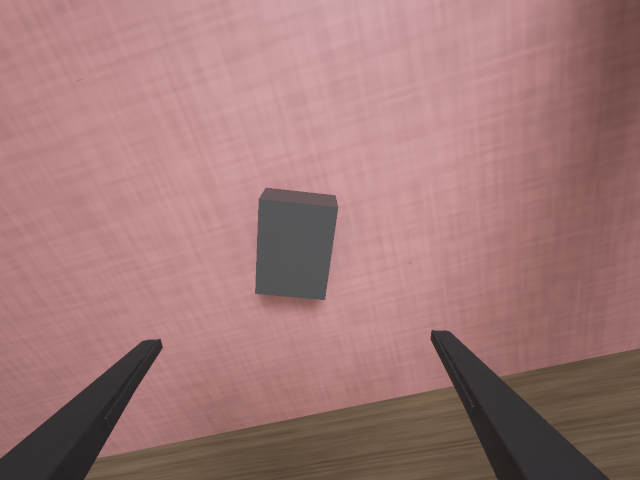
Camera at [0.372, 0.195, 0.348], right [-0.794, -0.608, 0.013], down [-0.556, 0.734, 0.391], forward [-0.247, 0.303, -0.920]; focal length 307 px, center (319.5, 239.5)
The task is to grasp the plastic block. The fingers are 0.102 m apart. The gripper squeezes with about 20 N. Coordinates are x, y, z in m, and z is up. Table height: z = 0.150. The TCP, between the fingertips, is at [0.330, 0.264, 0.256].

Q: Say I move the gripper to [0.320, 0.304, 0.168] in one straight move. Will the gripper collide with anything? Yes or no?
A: No
